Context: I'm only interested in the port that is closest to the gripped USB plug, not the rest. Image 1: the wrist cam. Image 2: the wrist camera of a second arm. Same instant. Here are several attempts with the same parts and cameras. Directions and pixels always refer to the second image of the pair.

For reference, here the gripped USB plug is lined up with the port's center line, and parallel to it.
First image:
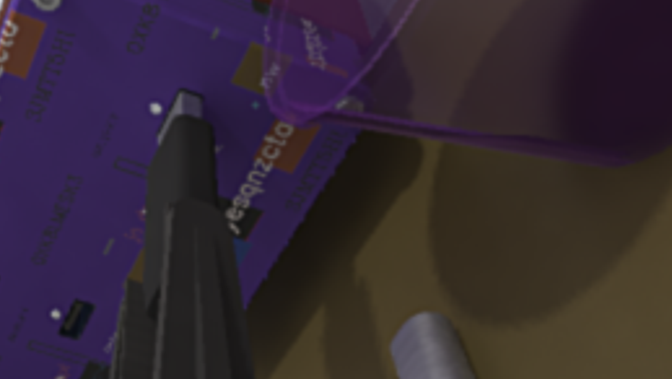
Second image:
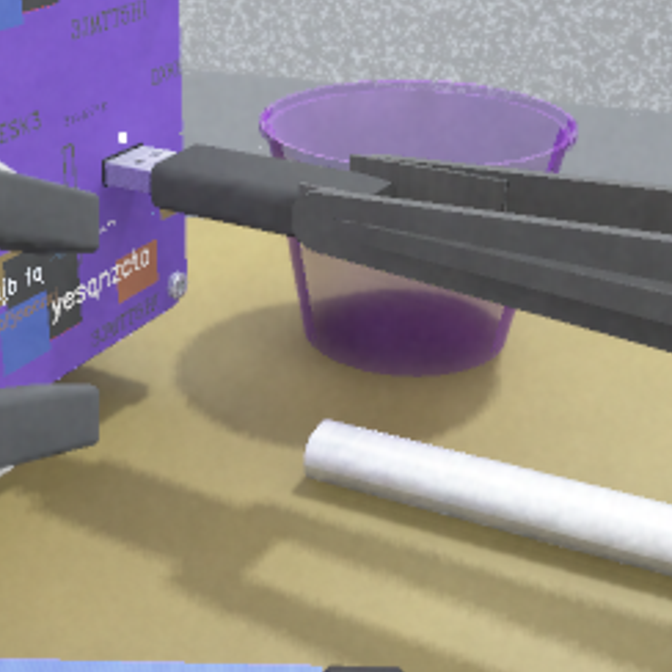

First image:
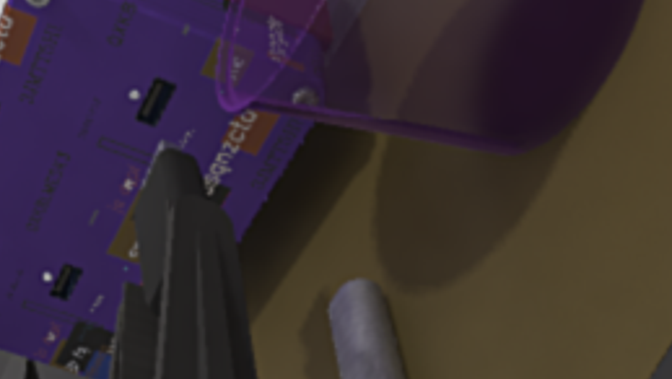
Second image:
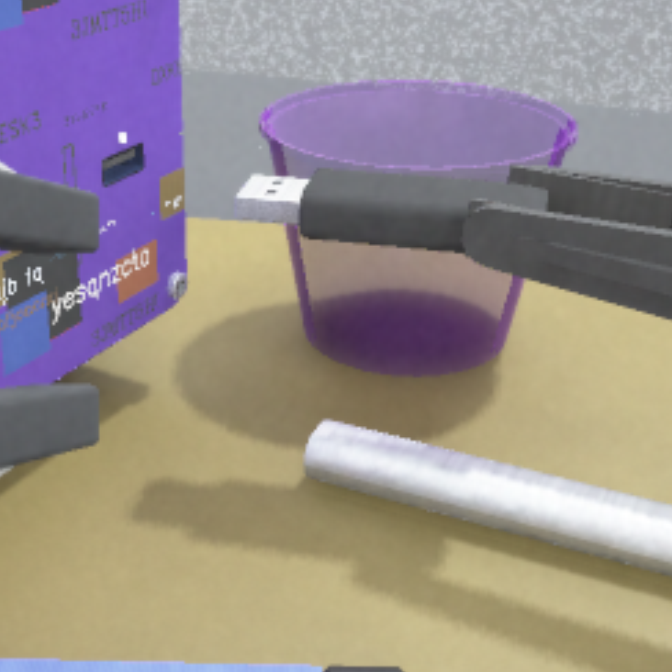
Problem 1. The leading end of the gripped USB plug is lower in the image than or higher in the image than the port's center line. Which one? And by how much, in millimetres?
Lower, 1 mm

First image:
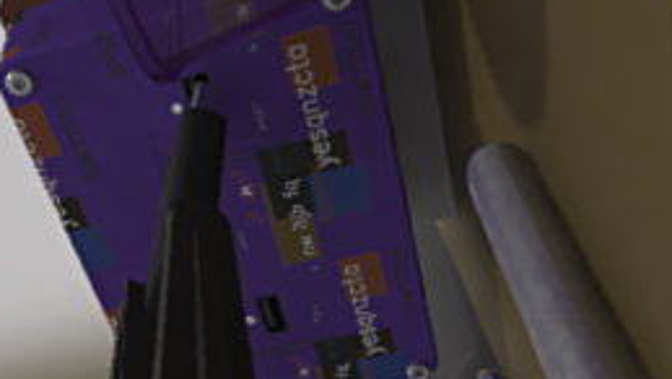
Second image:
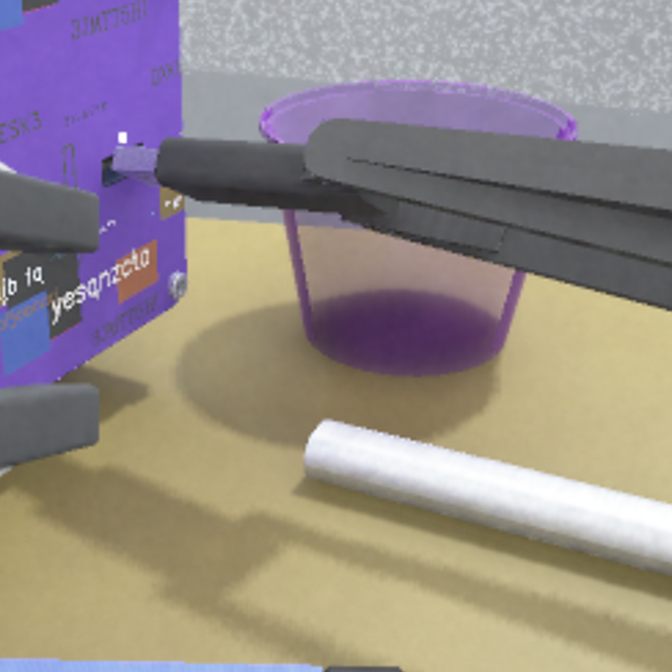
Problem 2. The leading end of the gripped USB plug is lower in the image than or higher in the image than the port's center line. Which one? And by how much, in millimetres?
0 mm

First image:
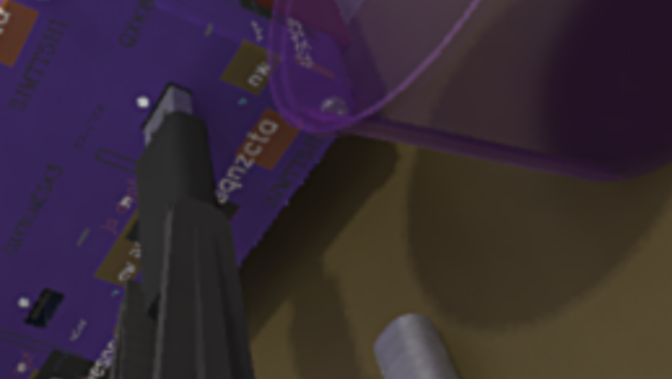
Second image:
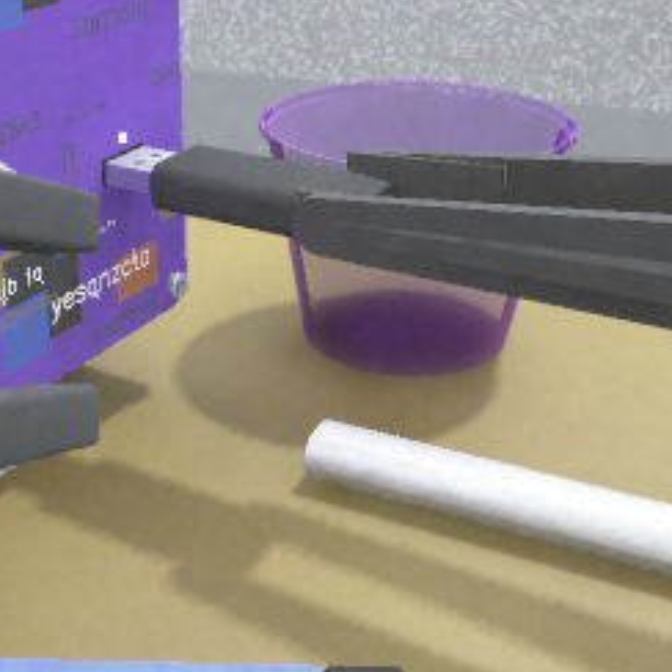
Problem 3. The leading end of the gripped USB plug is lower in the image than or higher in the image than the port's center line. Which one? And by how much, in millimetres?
0 mm

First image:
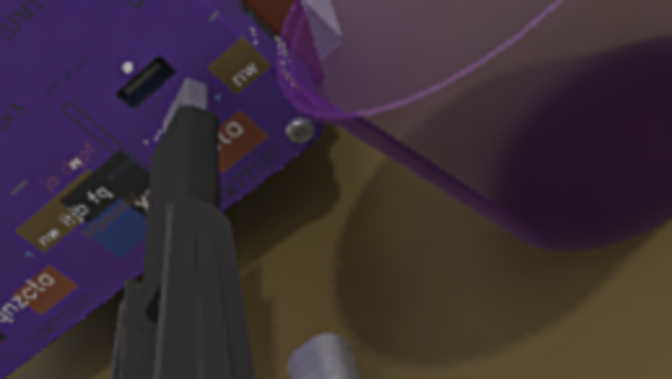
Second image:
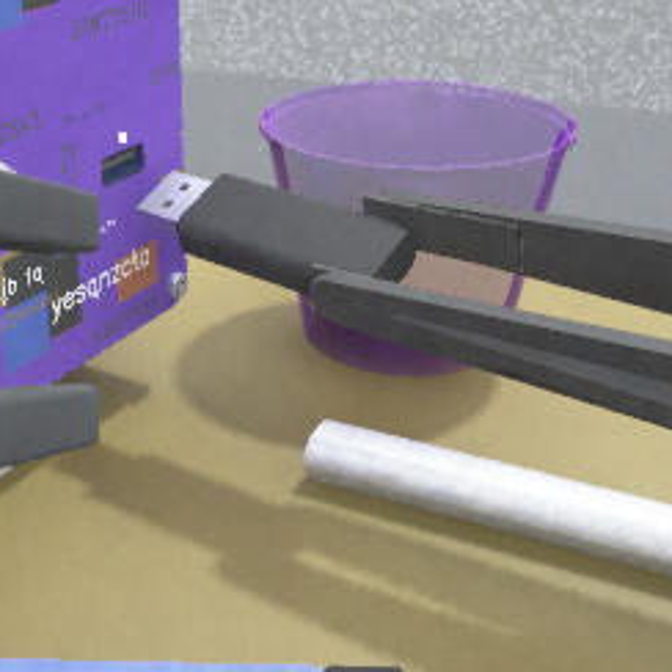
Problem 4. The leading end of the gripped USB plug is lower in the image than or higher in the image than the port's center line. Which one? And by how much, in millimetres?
Lower, 5 mm

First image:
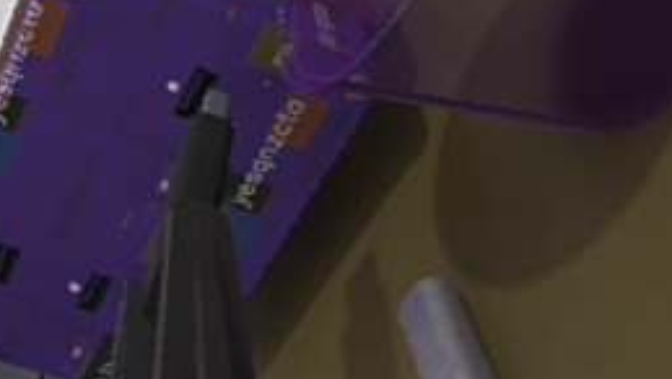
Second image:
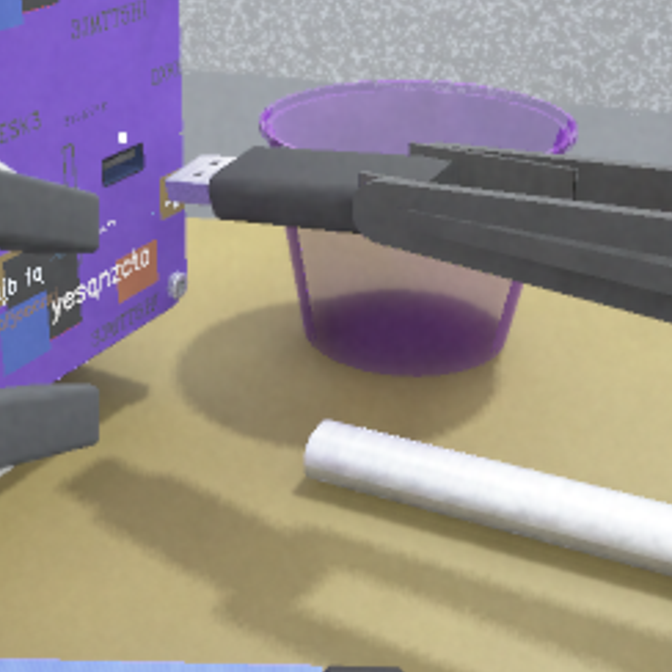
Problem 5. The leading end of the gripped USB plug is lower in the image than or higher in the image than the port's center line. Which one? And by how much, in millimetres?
0 mm
